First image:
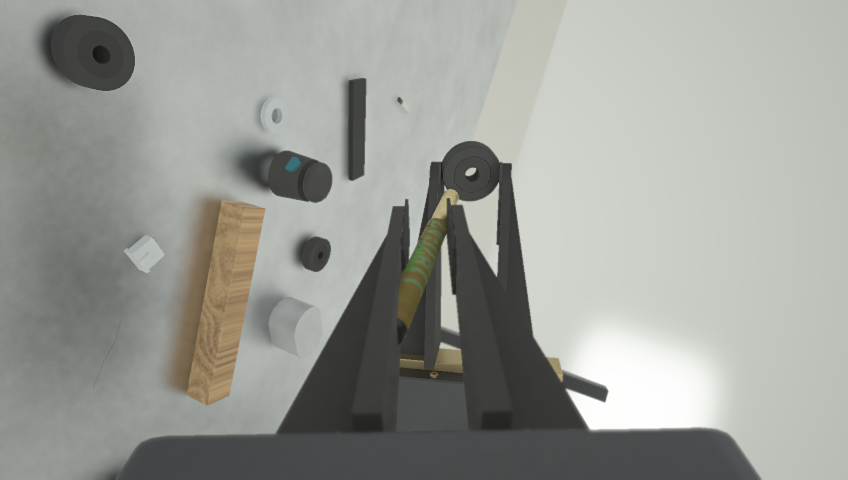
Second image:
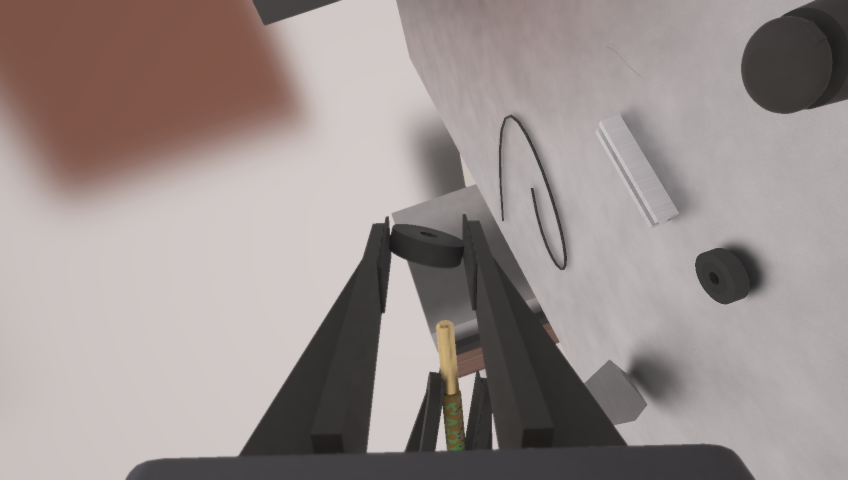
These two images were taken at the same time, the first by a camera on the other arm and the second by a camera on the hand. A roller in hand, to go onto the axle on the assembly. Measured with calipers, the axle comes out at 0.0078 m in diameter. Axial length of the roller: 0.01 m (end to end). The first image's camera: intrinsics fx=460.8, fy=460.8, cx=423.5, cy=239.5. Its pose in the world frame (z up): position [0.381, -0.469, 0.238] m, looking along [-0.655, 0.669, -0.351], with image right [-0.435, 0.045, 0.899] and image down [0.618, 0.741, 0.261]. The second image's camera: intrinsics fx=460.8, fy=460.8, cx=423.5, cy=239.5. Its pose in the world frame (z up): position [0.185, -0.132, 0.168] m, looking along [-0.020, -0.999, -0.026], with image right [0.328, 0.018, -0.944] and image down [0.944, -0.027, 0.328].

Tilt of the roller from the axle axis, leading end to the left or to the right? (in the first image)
Right
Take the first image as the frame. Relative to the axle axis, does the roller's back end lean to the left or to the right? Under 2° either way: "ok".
Left
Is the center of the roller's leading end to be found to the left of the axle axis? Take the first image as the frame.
No
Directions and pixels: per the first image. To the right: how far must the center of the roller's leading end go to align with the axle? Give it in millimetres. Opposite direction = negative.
-6
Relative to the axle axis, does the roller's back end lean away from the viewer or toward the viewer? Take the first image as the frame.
Away
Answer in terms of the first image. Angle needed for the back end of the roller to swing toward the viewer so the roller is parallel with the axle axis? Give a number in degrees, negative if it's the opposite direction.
7
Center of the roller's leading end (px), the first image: [472, 174]
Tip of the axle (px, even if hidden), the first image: [451, 195]
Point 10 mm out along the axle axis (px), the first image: [454, 188]
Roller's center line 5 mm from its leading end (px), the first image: [470, 171]
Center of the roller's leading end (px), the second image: [423, 256]
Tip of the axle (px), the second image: [444, 322]
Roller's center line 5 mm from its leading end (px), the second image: [426, 244]
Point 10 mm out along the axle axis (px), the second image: [442, 301]
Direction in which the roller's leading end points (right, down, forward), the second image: [-0.24, 0.95, 0.20]
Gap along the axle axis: 31 mm
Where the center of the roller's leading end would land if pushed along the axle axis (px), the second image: [430, 324]
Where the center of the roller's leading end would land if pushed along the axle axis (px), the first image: [463, 197]
